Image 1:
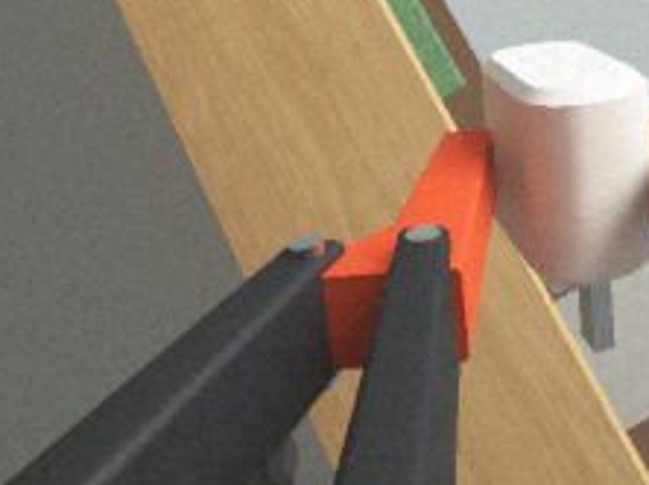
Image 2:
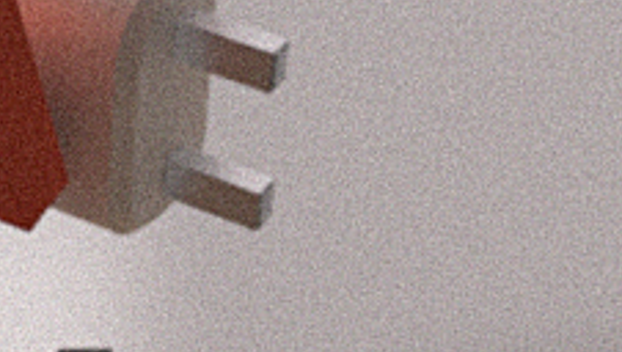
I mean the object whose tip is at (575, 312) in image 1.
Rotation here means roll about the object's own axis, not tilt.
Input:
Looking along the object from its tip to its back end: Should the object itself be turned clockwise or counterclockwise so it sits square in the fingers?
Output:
Counterclockwise
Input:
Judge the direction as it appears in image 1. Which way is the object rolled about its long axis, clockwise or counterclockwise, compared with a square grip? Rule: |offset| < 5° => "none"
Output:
Counterclockwise
